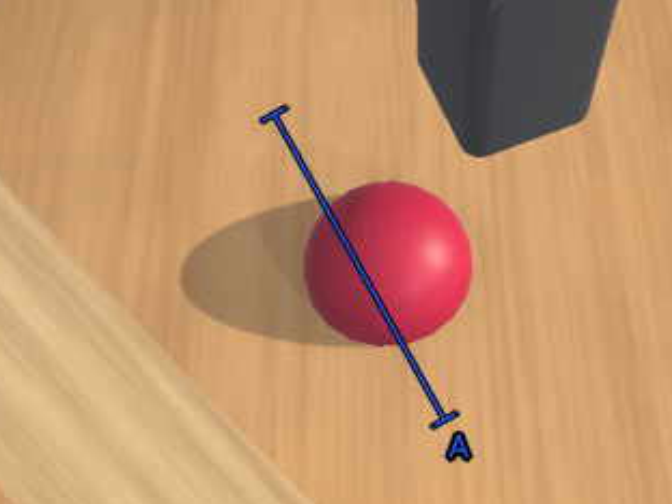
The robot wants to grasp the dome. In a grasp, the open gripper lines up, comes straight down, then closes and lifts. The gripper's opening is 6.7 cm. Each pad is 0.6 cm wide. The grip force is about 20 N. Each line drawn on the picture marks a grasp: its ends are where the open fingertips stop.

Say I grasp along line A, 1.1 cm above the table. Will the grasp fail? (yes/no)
yes
